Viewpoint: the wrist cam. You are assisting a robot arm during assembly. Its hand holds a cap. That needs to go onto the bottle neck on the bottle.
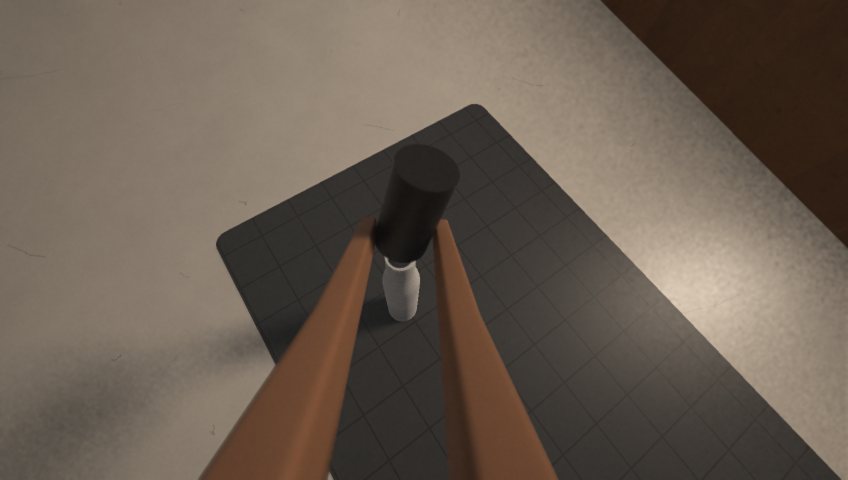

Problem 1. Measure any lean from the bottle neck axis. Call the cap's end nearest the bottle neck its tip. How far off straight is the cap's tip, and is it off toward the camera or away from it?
13°, toward the camera

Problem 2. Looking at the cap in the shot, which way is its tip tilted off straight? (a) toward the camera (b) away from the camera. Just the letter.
a

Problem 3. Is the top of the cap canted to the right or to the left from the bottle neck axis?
Right

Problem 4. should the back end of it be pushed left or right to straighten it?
left

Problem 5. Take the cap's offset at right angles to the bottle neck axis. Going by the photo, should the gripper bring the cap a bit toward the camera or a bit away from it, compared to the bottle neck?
A bit away from the camera, 4.7 mm.
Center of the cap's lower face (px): (400, 241)
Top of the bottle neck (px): (400, 255)
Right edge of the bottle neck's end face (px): (416, 255)
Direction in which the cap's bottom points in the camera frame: [-0.26, 0.59, 0.77]
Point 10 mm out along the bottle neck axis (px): (399, 245)
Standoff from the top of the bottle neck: 24.4 mm
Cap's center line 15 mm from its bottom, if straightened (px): (399, 217)
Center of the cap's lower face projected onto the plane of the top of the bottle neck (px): (401, 268)
